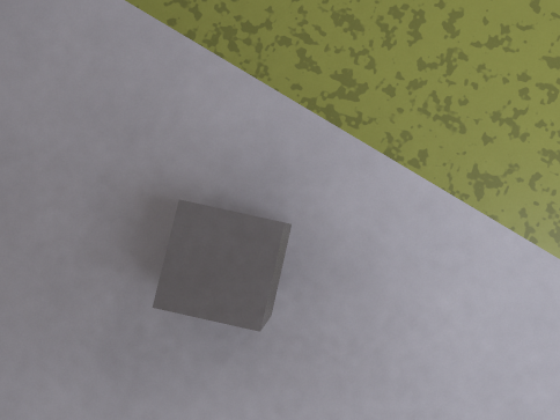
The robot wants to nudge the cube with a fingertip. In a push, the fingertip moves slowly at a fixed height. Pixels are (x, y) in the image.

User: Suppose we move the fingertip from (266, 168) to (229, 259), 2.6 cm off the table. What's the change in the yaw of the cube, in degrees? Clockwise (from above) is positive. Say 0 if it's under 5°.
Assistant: 0
